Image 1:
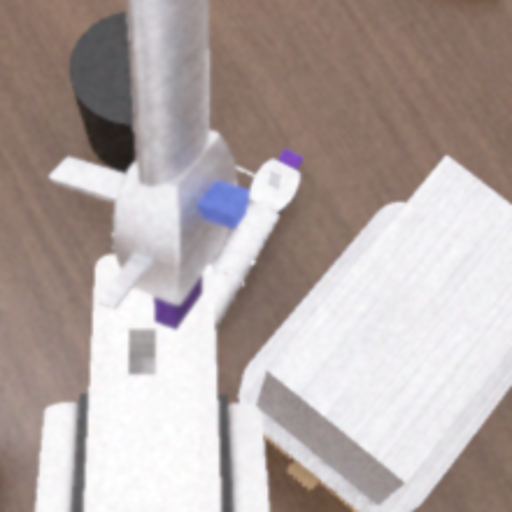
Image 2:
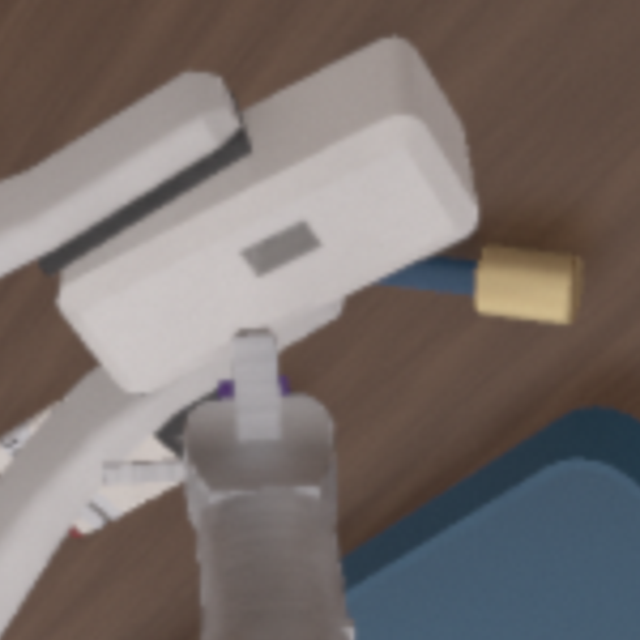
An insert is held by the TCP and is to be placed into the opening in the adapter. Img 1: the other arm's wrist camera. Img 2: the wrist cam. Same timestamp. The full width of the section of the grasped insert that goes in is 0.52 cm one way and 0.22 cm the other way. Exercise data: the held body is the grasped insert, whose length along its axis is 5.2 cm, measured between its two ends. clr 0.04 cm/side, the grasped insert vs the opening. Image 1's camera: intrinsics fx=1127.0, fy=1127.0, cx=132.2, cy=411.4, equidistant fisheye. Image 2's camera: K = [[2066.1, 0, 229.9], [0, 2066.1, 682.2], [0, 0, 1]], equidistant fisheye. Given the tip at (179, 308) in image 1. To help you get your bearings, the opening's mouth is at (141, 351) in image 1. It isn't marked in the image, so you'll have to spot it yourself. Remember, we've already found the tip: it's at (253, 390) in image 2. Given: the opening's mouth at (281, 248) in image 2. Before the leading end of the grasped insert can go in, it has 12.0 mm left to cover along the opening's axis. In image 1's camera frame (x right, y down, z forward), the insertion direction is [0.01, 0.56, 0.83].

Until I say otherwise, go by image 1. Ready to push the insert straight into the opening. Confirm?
Not yet. Swing the insert's tail end 2.5 degrees right and 5.2 degrees toward the camera, pivoting on its tip. Roll it 28.3 degrees counterclockwise, as seen from its tail end. Shift the insert 0.34 cm left and 0.44 cm away from the camera. Then slide it straight in.
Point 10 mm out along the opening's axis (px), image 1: (141, 285)
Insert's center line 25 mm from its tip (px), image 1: (171, 65)
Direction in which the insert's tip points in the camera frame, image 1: [0.05, 0.63, 0.77]
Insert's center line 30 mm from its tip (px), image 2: (276, 628)
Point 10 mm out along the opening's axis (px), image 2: (281, 317)
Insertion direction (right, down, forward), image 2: [0.02, -0.68, 0.73]
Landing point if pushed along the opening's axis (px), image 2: (254, 304)
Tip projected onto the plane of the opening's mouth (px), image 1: (176, 389)
